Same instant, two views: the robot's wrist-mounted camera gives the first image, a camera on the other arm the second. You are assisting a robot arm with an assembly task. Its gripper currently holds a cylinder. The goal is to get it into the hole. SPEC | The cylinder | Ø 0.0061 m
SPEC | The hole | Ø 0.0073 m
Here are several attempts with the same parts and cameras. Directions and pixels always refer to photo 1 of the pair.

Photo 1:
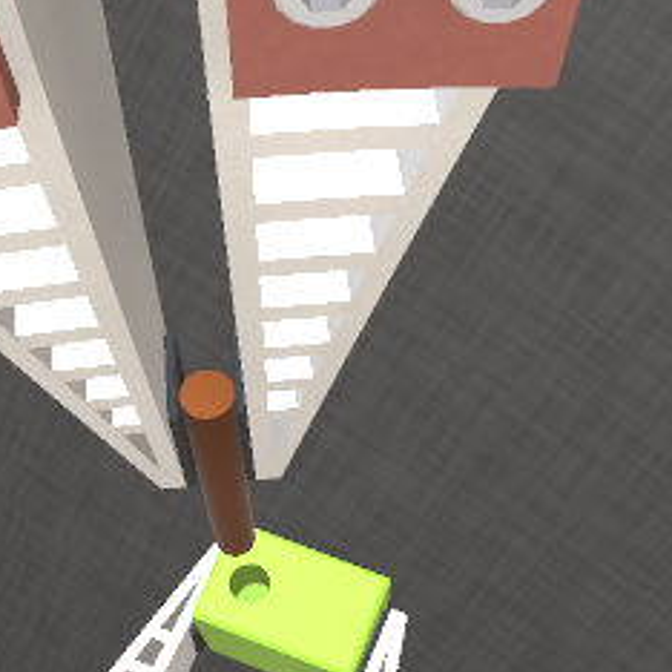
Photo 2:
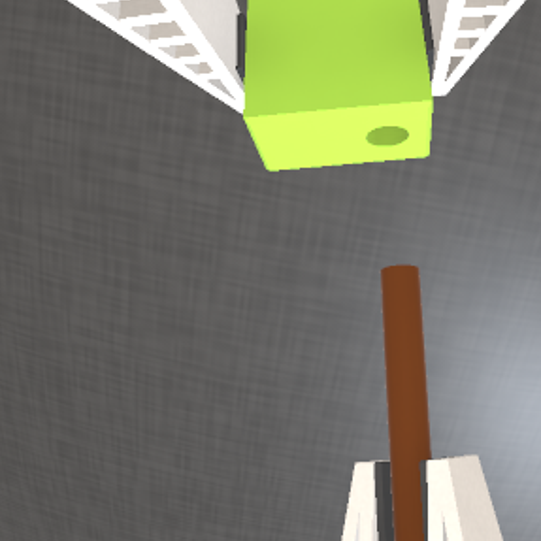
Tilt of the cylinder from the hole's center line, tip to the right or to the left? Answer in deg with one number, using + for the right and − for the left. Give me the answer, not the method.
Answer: -2

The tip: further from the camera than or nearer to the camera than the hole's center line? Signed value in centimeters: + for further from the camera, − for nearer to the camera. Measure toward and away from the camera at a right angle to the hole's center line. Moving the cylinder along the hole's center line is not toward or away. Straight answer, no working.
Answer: 0.0

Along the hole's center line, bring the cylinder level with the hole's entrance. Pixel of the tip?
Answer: x=250, y=582

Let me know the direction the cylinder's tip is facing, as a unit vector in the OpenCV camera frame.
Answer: [-0.02, 0.31, 0.95]

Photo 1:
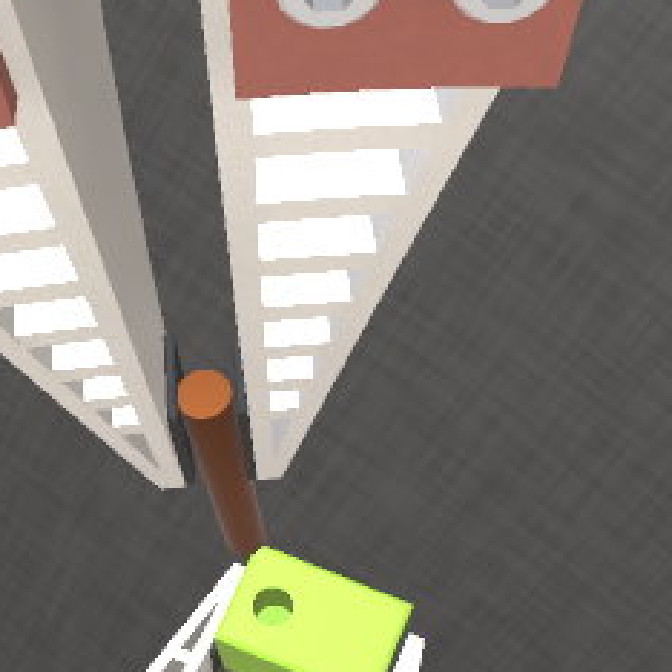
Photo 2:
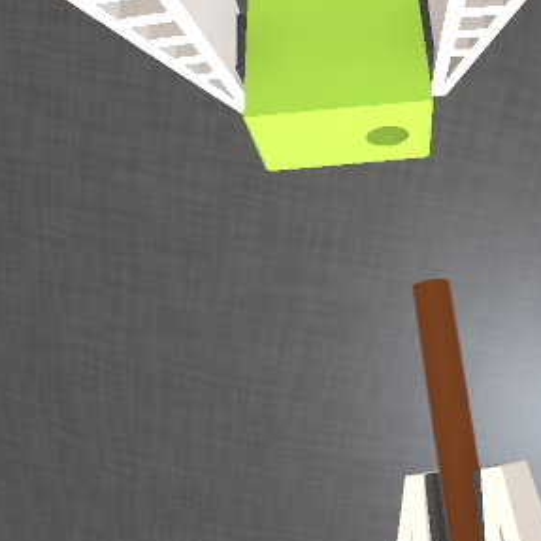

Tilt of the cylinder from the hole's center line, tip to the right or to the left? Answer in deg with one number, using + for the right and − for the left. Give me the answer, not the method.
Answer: 2

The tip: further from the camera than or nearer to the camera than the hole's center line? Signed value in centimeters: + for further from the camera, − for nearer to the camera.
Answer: 0.4

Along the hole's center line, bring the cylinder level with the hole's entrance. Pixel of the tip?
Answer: x=254, y=586

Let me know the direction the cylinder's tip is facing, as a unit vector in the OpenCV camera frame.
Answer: [0.02, 0.31, 0.95]

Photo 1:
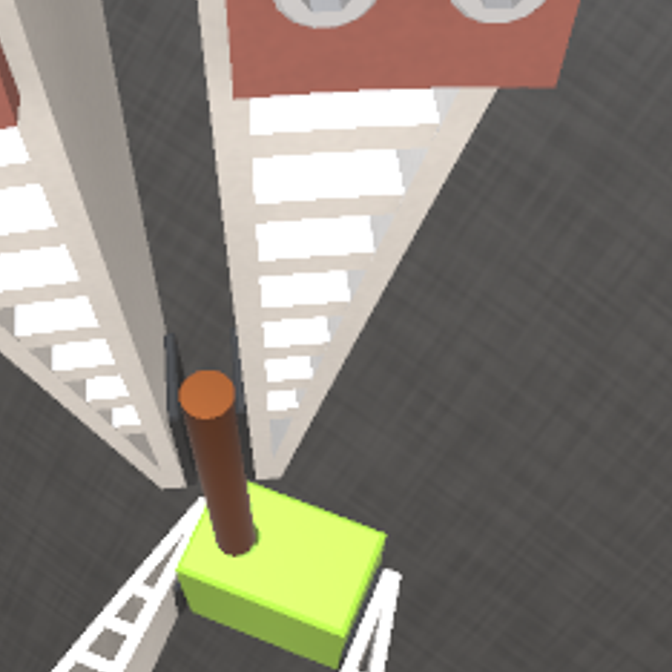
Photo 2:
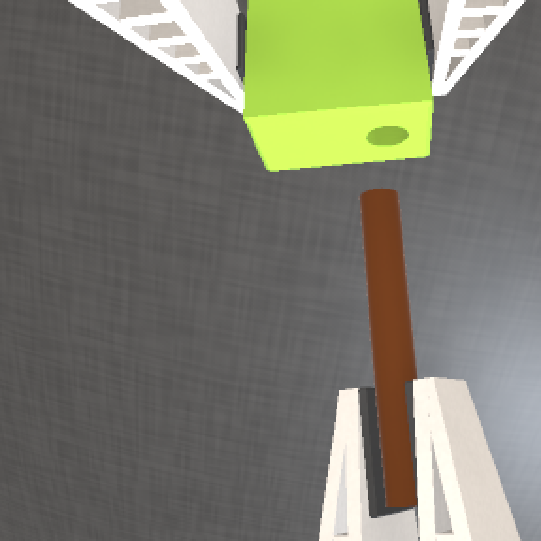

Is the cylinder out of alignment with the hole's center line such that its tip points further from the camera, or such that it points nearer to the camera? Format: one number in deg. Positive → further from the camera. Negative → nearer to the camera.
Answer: 0

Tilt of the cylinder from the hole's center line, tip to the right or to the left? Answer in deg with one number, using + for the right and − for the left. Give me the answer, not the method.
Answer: 0

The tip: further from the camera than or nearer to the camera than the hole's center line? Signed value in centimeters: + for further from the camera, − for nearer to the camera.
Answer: -0.5

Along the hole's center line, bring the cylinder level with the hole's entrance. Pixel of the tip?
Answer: x=240, y=563

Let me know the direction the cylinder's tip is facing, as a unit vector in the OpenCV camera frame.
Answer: [-0.02, 0.31, 0.95]
